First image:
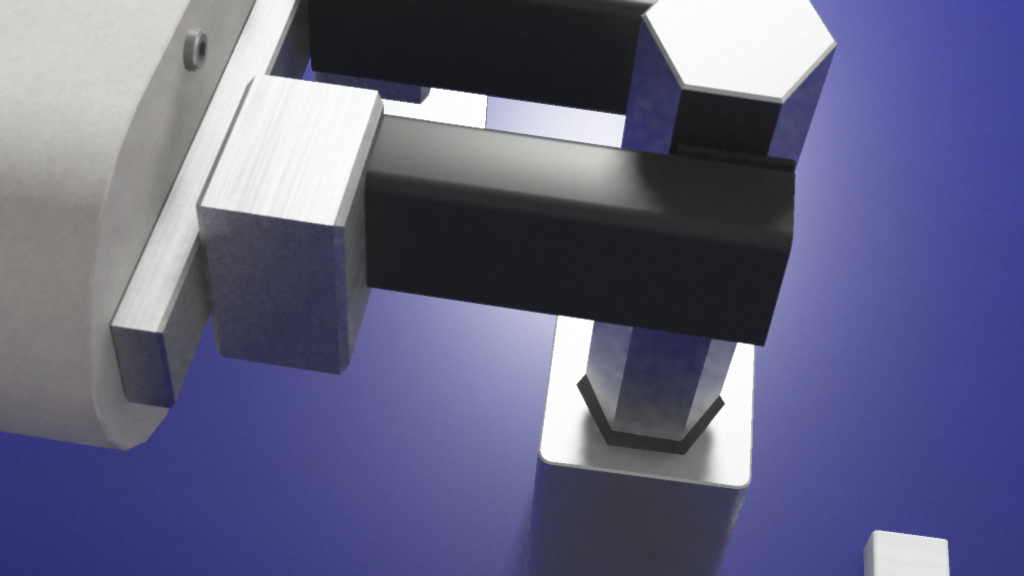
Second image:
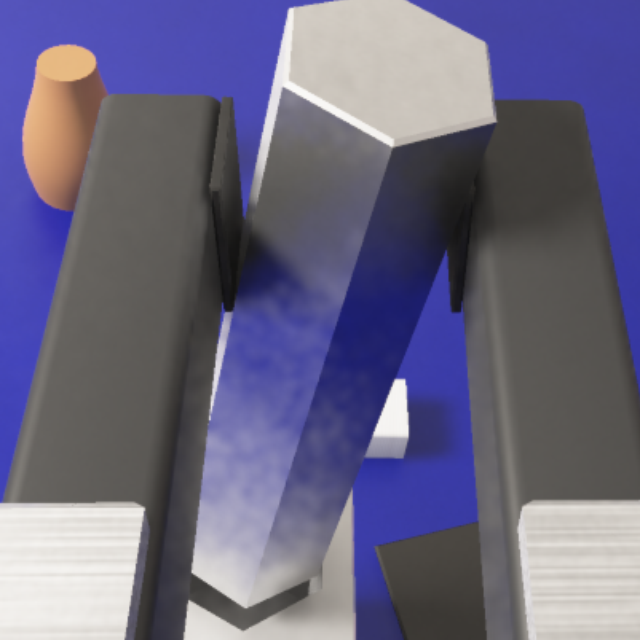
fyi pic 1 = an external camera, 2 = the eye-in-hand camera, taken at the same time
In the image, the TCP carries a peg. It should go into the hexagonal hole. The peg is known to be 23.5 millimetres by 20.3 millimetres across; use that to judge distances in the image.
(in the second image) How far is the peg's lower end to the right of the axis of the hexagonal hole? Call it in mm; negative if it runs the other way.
0.4
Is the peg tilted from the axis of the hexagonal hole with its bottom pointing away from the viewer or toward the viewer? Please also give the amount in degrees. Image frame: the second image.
0°
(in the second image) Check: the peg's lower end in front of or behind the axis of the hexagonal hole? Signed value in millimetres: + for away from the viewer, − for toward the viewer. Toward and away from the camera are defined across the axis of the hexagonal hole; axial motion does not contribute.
0.0
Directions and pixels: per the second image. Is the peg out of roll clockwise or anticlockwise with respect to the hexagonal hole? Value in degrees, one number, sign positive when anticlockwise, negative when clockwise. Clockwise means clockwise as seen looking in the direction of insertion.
-2
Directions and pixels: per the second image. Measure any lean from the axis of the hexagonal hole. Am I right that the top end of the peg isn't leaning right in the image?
No
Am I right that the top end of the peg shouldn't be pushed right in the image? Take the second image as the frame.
Yes
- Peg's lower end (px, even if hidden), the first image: [652, 384]
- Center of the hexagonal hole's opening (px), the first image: [650, 394]
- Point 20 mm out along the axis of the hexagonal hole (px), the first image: [664, 328]
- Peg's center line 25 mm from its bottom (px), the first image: [670, 311]
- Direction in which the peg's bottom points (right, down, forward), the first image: [-0.04, 0.52, 0.85]
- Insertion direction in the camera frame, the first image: [-0.05, 0.60, 0.80]
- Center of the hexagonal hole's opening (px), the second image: [247, 546]
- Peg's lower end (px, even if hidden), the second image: [251, 534]
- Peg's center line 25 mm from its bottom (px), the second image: [278, 443]
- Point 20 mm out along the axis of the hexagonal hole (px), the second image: [252, 477]
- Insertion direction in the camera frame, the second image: [-0.14, 0.71, 0.69]
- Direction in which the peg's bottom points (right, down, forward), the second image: [-0.24, 0.70, 0.68]
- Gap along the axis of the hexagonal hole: 3.9 mm
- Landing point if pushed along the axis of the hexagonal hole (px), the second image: [250, 547]
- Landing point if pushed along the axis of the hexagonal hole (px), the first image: [650, 396]
